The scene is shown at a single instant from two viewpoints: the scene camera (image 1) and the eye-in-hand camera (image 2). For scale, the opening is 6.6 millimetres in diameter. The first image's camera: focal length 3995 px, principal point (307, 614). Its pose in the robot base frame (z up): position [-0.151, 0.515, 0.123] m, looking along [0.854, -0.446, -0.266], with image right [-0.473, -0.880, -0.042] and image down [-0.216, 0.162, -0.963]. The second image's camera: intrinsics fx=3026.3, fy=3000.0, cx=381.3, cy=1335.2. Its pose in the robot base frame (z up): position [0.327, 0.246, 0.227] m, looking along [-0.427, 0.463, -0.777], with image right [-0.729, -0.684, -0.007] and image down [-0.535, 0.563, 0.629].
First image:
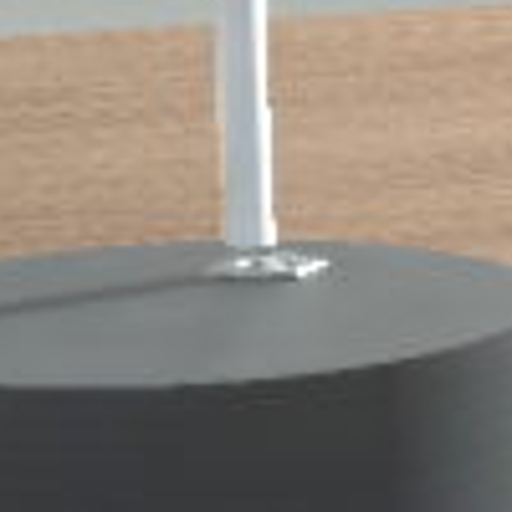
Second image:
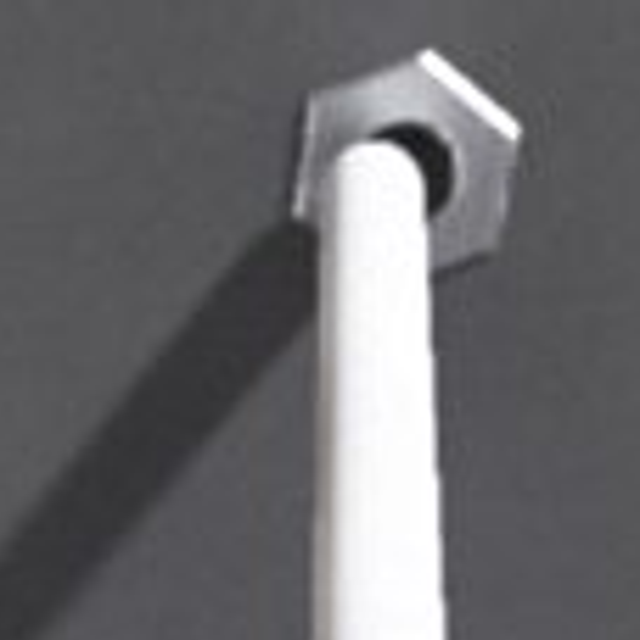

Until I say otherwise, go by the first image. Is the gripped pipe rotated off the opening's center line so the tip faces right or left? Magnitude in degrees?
0°
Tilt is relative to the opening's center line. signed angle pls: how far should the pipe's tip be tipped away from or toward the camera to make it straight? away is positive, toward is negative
-2°
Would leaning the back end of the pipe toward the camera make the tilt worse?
Yes
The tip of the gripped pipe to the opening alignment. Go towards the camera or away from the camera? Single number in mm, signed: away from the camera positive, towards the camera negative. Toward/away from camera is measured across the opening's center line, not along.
-0.5
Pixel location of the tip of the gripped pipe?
(248, 242)
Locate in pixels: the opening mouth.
(266, 263)
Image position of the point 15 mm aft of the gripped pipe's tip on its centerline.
(243, 122)
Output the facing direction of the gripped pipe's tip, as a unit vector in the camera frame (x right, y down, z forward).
[0.04, 0.95, 0.31]
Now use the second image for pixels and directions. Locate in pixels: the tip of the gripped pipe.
(371, 193)
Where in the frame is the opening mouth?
(405, 176)
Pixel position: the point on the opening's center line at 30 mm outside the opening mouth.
(405, 353)
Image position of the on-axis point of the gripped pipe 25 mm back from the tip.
(373, 358)
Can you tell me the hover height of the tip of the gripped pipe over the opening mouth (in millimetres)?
2.7
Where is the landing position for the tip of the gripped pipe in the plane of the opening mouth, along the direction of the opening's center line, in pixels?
(372, 179)
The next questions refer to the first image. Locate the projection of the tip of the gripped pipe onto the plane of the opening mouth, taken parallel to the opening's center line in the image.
(249, 263)
